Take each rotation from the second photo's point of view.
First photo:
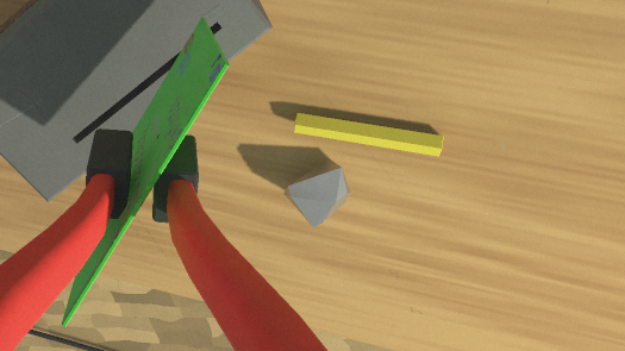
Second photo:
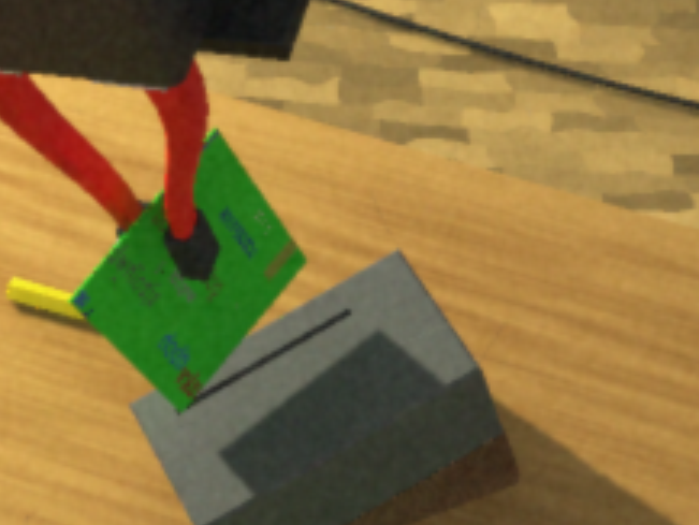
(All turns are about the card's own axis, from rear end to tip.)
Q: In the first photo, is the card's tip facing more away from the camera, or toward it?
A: away
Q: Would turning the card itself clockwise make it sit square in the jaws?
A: no
